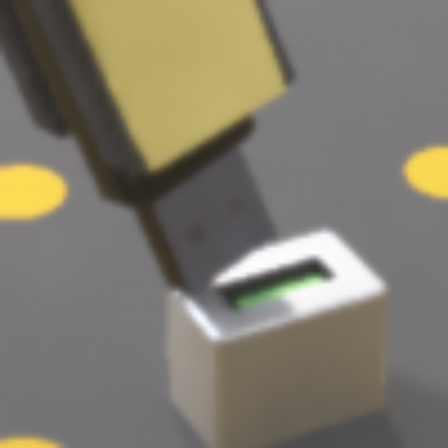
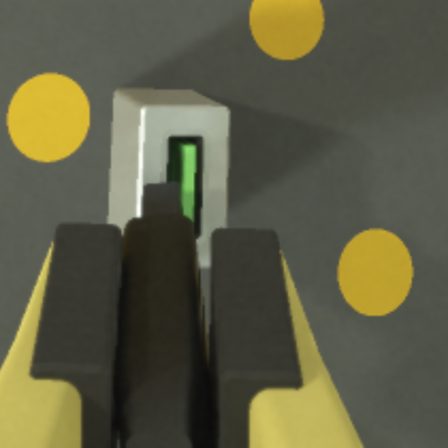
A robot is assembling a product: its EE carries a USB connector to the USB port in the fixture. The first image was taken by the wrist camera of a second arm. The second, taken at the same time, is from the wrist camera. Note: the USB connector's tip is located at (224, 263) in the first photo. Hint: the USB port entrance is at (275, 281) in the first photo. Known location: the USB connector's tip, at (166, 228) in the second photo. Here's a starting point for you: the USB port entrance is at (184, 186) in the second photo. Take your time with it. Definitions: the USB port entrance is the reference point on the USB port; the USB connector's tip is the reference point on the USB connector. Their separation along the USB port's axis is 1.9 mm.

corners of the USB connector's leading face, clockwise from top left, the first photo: (168, 290), (254, 228), (279, 236), (192, 299)
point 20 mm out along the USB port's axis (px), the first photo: (275, 115)
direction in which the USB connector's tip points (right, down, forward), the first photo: [0.41, 0.87, 0.29]
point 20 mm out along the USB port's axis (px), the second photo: (236, 226)
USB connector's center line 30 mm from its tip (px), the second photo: (165, 385)
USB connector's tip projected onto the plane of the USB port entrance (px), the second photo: (161, 224)
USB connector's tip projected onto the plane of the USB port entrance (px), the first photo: (224, 279)

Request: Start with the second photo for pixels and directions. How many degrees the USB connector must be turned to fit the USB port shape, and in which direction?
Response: 11° clockwise

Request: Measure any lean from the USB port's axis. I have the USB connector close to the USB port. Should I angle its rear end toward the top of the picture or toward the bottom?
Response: Top

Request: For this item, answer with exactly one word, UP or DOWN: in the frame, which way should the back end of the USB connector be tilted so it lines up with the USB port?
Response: UP

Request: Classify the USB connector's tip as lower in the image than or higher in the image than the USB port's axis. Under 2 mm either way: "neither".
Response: lower

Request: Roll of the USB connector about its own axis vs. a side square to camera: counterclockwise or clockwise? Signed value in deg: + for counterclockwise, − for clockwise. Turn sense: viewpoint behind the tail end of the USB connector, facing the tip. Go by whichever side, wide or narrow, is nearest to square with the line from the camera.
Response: 7

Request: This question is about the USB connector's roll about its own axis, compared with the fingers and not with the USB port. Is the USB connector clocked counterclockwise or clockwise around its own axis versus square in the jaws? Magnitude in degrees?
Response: counterclockwise, 7°

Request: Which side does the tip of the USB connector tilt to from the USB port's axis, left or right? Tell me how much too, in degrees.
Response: right, 16°

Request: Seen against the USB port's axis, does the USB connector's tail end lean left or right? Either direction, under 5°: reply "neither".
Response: left

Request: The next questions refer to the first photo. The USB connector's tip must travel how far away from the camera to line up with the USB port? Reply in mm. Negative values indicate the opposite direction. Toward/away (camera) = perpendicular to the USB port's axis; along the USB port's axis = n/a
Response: 0
